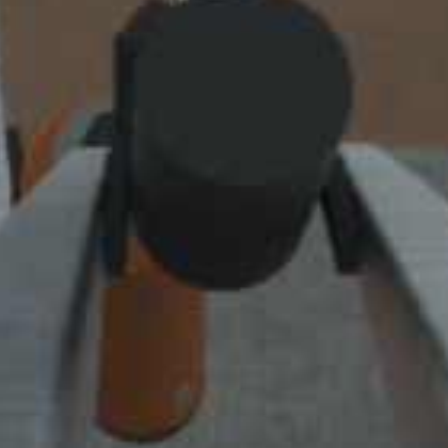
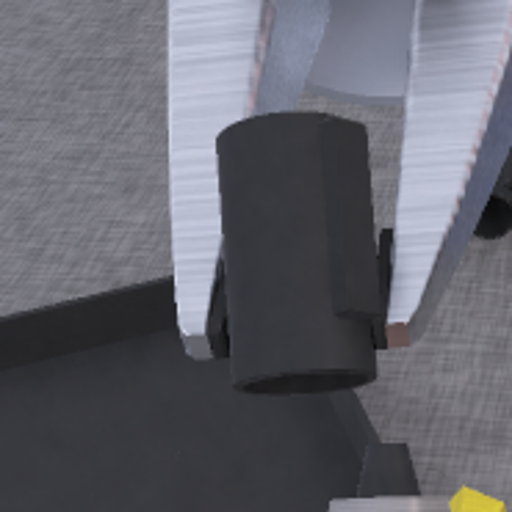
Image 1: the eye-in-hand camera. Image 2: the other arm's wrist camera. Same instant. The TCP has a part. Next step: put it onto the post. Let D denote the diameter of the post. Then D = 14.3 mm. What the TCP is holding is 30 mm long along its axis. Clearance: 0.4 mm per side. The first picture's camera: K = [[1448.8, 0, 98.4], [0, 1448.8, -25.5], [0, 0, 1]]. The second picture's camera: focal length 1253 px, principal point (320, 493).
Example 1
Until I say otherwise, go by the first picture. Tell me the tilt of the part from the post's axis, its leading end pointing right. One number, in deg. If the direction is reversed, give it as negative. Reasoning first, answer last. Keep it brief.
Leading end at (218, 204)
20 mm back along its center line: (234, 128)
If it were straight, that would be at (222, 125)
The difference has a component of 11.3 px right
At about 11.87 px/mm, that's 11.3 / 11.87 = 1.0 mm
Its tail end leans asin(1.0 / 20) = 3° that way, so its leading end points left
So: -3

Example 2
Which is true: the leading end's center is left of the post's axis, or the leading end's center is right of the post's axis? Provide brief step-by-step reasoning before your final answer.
Leading end at (218, 204), post at (109, 129)
Gap along the axis ≈ 8.5 mm
Pushed straight on, it lands at (217, 233)
Its miss has a component of 102.6 px right
Scale that way ≈ 9.63 px/mm
Offset = 102.6 / 9.63 = 10.7 mm
So: right

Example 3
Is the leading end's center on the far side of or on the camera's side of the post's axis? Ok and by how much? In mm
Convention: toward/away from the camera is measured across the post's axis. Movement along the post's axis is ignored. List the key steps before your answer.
The first picture: leading end at (218, 204), post at (109, 129)
The second picture: leading end at (305, 384), post at (387, 444)
Let g be the gap along the axis, d the offset away from the first picture's camera, and s the offset to the right in the first picture
s ≈ 10.6 mm
In the first picture it looks -8.5 mm out along the axis: 0.38 g + 0.92 d - 0.08 s = -8.5
In the second picture it looks 7.5 mm out along the axis: 1.0 g + 0.08 d - 0.01 s = 7.5
Solving: g = 8.6 mm, d = -11.9 mm
So: 11.9 mm to the camera's side

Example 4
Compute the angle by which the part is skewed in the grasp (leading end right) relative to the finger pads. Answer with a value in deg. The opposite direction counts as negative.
-3

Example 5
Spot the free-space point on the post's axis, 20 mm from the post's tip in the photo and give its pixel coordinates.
(99, 48)

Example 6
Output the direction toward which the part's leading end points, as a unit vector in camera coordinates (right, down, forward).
[0.01, 0.46, 0.89]

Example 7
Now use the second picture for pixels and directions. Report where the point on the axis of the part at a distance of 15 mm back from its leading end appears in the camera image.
(296, 260)

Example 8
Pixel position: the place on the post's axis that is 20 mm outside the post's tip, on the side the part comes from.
(381, 260)

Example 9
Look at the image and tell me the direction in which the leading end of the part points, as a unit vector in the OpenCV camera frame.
[0.07, 1.00, -0.07]

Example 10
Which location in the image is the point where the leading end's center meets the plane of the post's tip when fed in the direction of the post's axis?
(307, 456)

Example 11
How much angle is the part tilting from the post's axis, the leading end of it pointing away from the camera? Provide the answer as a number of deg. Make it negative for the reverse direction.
-1

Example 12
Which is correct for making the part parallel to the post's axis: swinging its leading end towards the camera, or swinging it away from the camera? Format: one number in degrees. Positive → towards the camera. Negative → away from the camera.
-1
